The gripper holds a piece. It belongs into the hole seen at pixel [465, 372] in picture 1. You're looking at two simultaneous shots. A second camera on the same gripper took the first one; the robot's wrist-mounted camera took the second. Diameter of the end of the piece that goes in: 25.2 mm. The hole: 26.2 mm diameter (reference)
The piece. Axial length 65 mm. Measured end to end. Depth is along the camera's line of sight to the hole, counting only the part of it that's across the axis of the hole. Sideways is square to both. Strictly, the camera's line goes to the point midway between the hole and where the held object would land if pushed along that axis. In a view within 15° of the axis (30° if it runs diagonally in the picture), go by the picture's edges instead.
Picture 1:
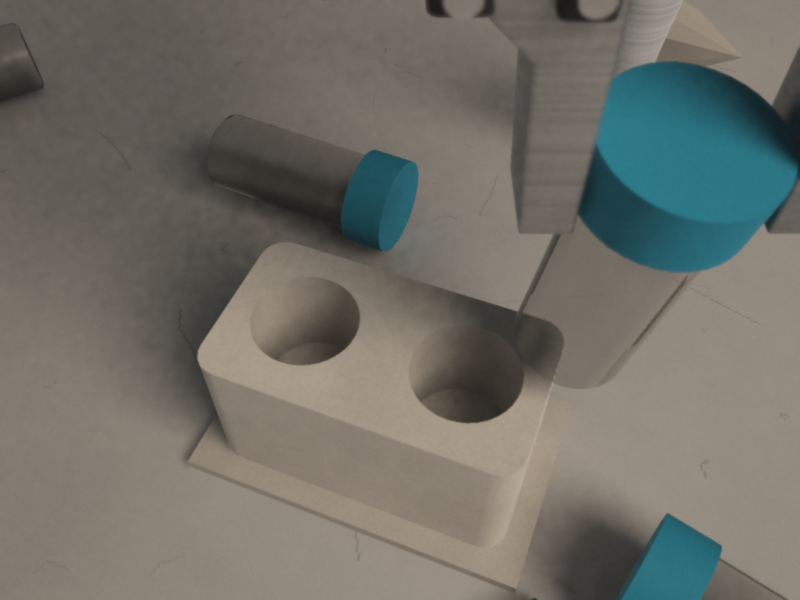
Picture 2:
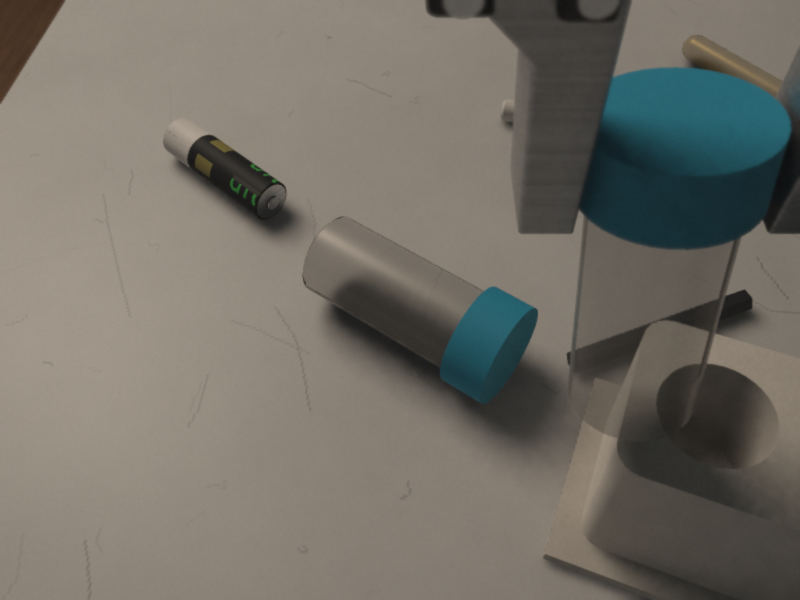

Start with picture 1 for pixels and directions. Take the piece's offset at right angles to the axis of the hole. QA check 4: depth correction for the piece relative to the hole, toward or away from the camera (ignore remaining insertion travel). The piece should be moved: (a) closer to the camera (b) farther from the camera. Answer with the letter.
a

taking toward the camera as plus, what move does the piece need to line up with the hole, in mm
+7 mm

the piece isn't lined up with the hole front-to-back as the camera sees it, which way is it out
back, away from the camera

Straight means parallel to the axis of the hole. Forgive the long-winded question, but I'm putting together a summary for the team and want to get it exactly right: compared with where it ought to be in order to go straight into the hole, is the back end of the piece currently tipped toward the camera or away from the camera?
Toward

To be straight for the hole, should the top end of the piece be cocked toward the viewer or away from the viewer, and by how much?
Away from the viewer, 7°

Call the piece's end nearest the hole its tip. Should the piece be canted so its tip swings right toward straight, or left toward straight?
Right

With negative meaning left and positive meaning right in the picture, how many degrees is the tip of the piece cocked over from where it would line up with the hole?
-7°

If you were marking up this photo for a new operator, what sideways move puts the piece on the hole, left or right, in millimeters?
Left, 21 mm

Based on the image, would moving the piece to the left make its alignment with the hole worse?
No

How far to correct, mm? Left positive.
21 mm
